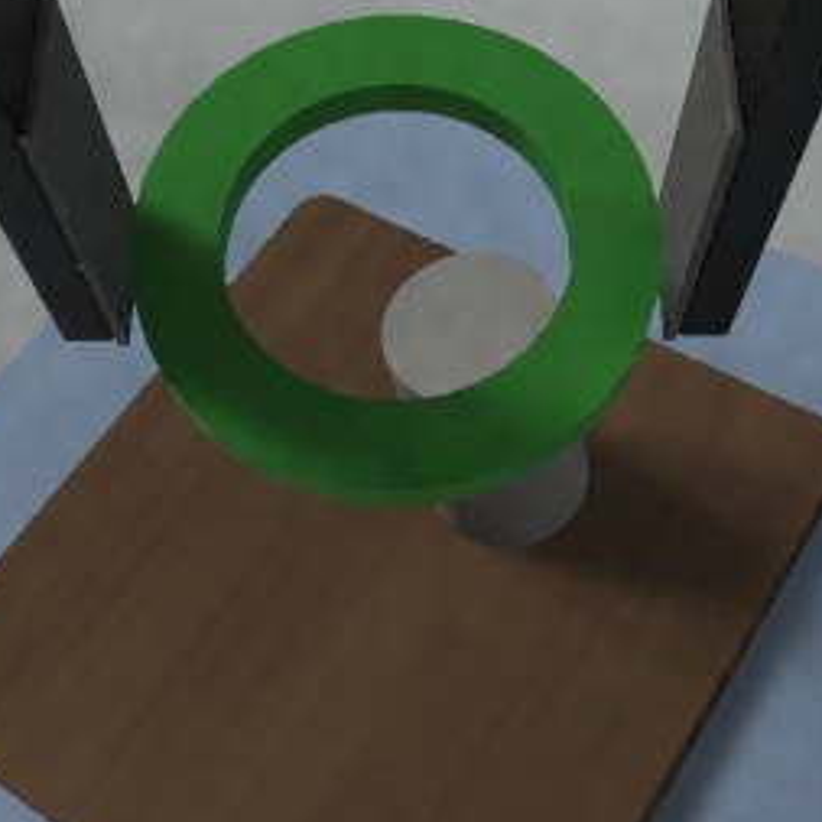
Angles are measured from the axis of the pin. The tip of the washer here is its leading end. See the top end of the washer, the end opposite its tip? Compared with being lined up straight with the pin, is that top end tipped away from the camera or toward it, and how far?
Toward the camera, 12 degrees.

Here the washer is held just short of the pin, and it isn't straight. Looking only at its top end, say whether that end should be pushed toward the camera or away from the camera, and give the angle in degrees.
Away from the camera, 12°

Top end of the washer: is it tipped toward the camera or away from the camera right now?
toward

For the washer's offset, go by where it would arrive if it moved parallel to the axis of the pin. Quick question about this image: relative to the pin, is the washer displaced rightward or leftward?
It's displaced leftward.

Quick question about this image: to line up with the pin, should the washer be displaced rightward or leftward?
It should be displaced rightward.

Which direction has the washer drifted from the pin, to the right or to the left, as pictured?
It has drifted to the left.

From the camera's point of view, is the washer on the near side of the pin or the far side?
The near side.

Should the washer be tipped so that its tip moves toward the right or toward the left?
Its tip should move toward the right.

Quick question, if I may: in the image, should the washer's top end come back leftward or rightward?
It should come back 6° leftward.
